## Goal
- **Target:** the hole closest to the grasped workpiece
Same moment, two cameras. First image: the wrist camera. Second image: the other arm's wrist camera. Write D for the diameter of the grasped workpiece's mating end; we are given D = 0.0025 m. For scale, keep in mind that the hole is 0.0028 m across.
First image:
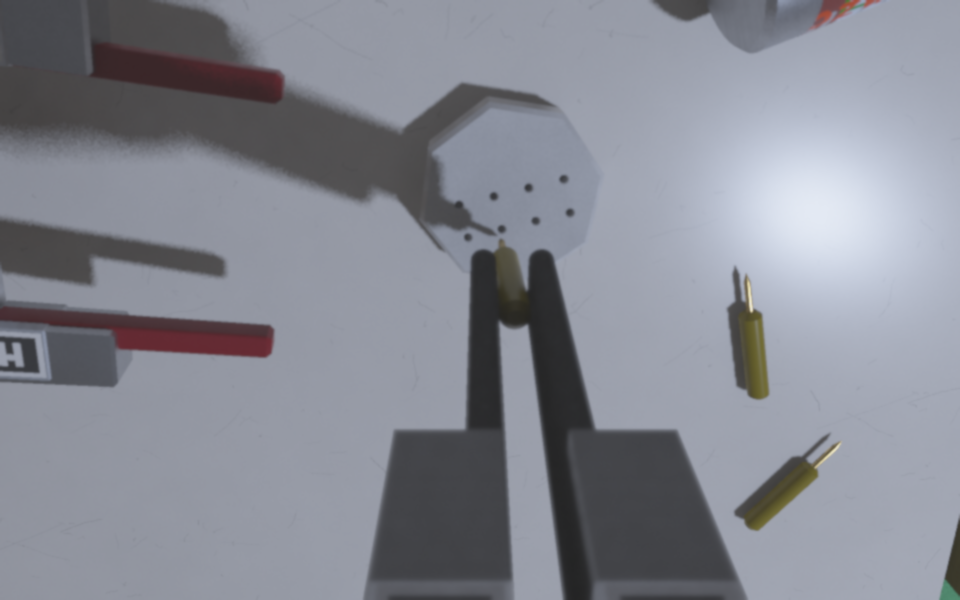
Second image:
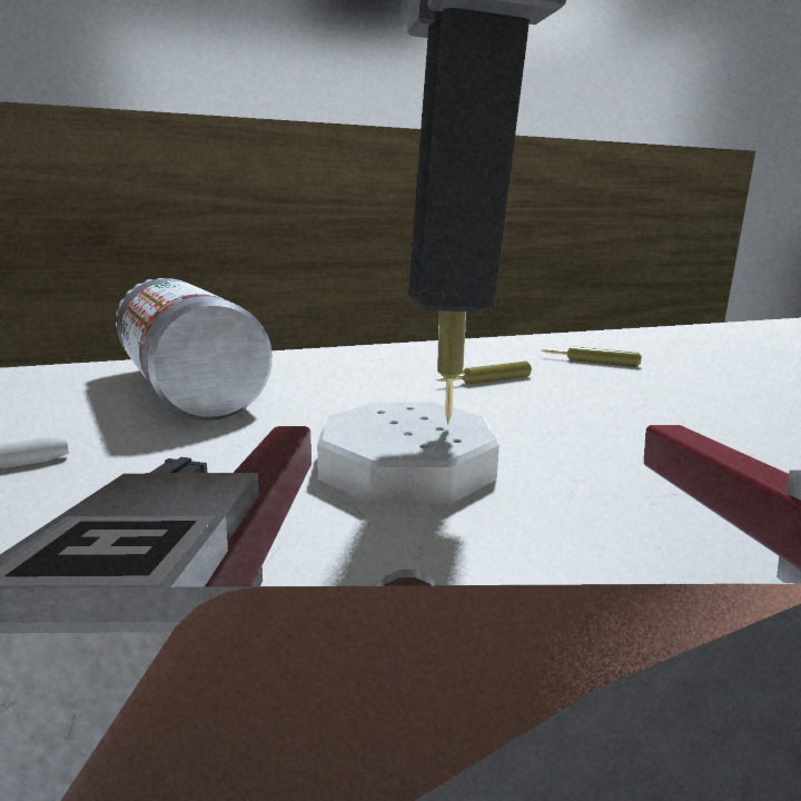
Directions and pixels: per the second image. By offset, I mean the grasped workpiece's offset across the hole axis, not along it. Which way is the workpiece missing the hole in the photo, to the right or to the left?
It's missing it to the right.
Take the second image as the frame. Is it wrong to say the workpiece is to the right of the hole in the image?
No
